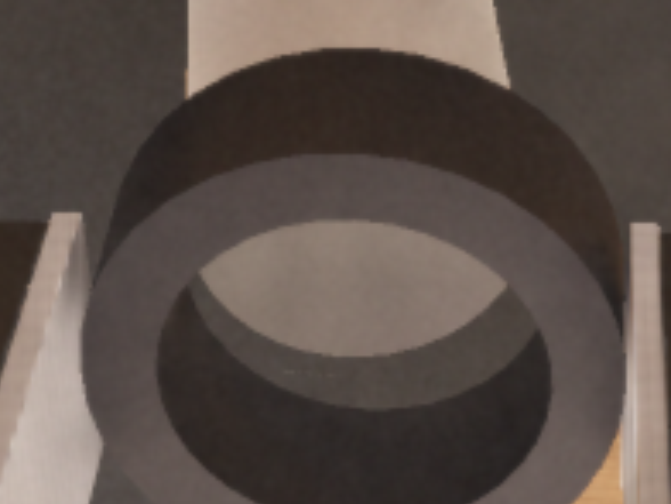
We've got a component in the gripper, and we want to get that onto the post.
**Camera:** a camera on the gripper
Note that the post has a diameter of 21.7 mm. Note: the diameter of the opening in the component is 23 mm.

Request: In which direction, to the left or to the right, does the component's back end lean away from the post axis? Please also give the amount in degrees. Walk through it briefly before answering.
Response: Leading end at (369, 266)
10 mm back along its center line: (357, 366)
If it were straight, that would be at (379, 366)
The difference has a component of 21.6 px to the left
At about 17.11 px/mm, that's 21.6 / 17.11 = 1.3 mm
Its back end leans asin(1.3 / 10) = 7° that way, so its leading end points to the right
Answer: 7 degrees left
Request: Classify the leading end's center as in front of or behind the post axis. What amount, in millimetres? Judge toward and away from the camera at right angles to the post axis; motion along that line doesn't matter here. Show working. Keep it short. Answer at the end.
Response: Leading end at (369, 266), post at (361, 221)
Gap along the axis ≈ 3.3 mm
Pushed straight on, it lands at (366, 236)
Its miss has a component of 14.8 px away from the viewer
Scale that way ≈ 12.98 px/mm
Offset = 14.8 / 12.98 = 1.1 mm
Answer: 1.1 mm behind
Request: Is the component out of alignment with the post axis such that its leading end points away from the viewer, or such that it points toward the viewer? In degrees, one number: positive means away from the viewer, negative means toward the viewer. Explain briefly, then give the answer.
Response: If it were straight, the component would be seen about 36° from end-on
It's seen about 36° from end-on
Its back end leans 36 - 36 = 0°
Answer: 0
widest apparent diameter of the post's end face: 345 px
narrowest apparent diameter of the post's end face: 281 px
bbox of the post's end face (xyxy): [187, 74, 531, 356]
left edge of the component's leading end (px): (114, 270)
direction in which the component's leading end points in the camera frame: [-0.03, -0.62, 0.78]
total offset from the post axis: 1.2 mm
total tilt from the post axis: 7 degrees
